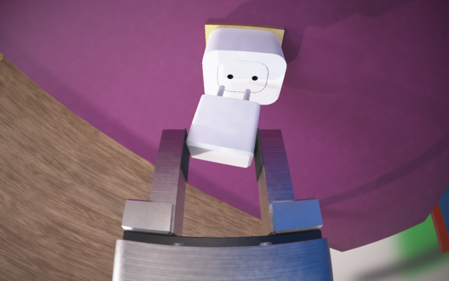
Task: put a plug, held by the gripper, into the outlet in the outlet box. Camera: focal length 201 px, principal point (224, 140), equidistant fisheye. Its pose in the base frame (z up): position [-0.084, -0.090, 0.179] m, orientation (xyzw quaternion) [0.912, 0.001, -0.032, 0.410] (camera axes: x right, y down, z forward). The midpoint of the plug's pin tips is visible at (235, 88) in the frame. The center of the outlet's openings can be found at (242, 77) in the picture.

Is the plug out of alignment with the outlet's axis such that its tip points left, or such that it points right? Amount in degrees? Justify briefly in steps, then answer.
Tip at (235, 88)
50 mm back along its center line: (220, 148)
If it were straight, that would be at (232, 145)
The difference has a component of 12.3 px left
At about 1.69 px/mm, that's 12.3 / 1.69 = 7.3 mm
Its tail end leans asin(7.3 / 50) = 8° that way, so its tip points right
=> 8° right
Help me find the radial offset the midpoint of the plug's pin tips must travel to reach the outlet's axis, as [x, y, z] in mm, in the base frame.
[5.5, 1.9, 0.3]
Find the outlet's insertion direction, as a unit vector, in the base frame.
[0.00, 0.13, -0.99]
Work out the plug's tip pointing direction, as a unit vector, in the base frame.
[0.15, 0.21, -0.97]
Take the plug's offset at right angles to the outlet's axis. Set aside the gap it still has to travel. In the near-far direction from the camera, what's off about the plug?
It's too far from the camera.
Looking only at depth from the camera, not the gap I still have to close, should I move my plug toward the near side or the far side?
Toward the near side.
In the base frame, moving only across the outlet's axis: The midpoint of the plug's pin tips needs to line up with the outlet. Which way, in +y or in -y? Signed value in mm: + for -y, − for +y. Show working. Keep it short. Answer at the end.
Move right ≈ 5.5 mm, along [1.00, 0.01, 0.01]
Move away from the camera ≈ -1.8 mm, along [0.01, -0.99, -0.13]
y: 5.5 × 0.01 + -1.8 × -0.99 = 1.8 mm
=> -1.8
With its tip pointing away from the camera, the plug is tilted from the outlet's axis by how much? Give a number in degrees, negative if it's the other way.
-5
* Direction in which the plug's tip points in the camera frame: [0.20, -0.86, 0.48]
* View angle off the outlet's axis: 38°
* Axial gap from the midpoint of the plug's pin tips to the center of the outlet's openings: 11.1 mm
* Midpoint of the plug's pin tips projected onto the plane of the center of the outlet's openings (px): (235, 79)
